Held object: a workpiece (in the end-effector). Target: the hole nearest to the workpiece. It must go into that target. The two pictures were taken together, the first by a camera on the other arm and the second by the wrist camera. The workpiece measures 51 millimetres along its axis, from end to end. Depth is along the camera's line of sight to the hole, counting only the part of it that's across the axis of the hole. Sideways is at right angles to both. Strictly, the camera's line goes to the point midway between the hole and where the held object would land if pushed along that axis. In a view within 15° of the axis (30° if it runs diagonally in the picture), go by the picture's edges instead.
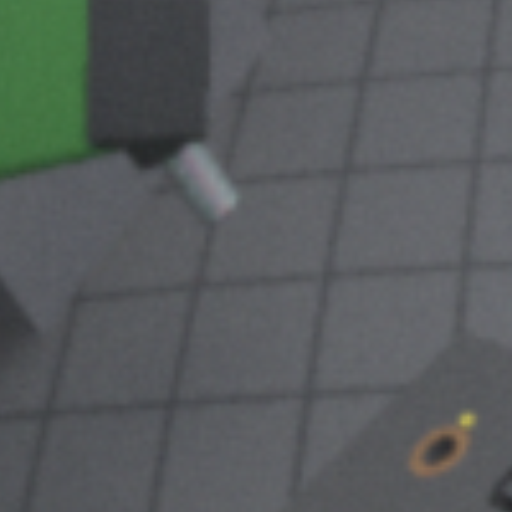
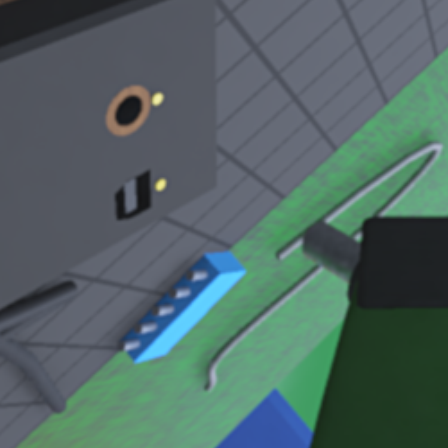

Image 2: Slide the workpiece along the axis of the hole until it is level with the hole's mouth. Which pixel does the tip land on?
(102, 110)

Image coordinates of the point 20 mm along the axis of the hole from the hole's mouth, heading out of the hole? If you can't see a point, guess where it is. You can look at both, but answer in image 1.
(367, 345)

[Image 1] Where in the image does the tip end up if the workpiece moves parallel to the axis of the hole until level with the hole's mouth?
(405, 471)

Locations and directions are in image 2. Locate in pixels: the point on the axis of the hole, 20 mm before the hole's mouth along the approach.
(210, 159)

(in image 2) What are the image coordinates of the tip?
(311, 236)

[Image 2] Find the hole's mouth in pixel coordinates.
(128, 110)

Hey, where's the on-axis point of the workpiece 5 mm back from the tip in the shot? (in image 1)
(199, 181)

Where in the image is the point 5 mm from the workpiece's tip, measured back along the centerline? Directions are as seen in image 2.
(338, 252)

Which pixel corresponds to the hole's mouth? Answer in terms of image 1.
(439, 450)

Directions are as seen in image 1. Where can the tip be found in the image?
(221, 214)

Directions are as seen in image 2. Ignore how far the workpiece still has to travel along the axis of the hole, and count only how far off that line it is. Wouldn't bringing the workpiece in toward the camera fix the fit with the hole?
No
